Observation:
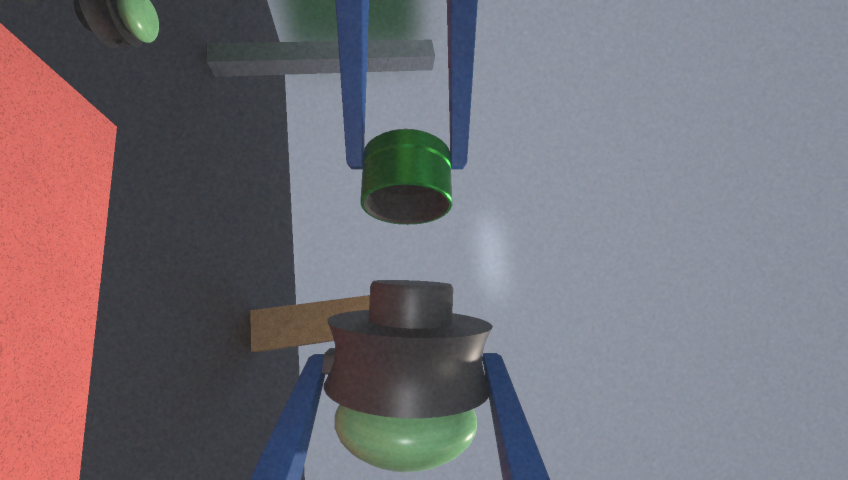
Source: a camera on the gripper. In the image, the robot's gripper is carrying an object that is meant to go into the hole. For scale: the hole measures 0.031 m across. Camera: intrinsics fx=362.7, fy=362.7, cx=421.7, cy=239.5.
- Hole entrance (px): (406, 206)
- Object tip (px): (412, 282)
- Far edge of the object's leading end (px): (412, 280)
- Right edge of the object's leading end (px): (451, 284)
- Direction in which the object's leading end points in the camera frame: [0.04, -1.00, 0.06]

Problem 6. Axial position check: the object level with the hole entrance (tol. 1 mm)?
No
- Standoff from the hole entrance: 30.4 mm
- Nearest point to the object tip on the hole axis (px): (405, 282)
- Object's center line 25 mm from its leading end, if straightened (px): (411, 355)

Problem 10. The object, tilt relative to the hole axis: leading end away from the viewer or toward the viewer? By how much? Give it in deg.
18.8° toward

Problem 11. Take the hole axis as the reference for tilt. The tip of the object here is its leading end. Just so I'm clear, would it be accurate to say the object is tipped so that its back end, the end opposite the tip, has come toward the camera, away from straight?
No

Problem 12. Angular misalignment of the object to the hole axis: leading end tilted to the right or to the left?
Right

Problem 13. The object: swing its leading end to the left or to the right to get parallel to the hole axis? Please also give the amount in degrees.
2.2° left

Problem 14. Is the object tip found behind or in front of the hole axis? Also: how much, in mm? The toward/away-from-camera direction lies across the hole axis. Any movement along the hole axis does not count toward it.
0.7 mm behind

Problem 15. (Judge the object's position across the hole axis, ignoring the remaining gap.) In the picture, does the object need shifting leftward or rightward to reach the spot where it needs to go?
It needs shifting leftward.
